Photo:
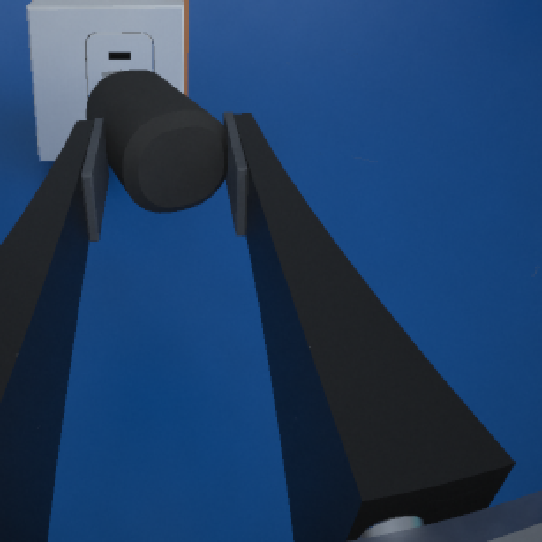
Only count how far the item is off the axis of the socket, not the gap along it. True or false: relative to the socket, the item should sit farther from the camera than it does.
True
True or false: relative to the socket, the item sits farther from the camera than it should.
False
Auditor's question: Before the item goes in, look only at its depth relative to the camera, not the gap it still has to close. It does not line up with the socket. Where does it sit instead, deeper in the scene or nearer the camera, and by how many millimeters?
Nearer the camera, 2.9 mm
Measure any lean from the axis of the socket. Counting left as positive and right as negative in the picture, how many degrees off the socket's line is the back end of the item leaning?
-17°
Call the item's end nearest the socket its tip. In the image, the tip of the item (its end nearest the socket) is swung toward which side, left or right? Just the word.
left
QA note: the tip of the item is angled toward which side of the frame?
Left
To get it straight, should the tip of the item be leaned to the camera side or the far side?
Lean it 9° to the camera side.
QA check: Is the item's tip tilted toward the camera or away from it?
The tip is tilted 9° away from the camera.
